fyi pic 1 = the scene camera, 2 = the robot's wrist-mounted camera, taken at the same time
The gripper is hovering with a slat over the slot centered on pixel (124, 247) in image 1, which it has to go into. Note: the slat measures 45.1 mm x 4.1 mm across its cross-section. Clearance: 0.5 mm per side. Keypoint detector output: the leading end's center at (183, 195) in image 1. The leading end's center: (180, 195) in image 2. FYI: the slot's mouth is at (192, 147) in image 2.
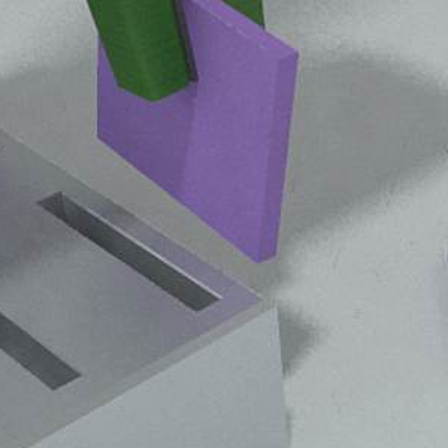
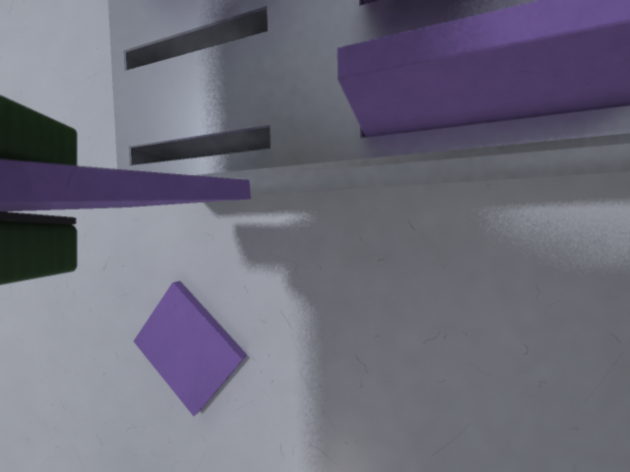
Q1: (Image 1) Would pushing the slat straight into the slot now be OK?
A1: No. Swing the slat's back end 8° to the left and 4° away from the viewer, pivoting on its leading end. Shift the slat 11 mm to the left and 7 mm toward the viewer. Then guide it straight in.
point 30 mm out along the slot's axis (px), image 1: (98, 92)
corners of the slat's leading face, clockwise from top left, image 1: (97, 138), (116, 132), (275, 256), (257, 265)
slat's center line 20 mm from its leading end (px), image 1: (188, 97)
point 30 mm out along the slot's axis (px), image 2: (58, 99)
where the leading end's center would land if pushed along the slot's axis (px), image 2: (194, 197)
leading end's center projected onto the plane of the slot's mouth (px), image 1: (186, 218)
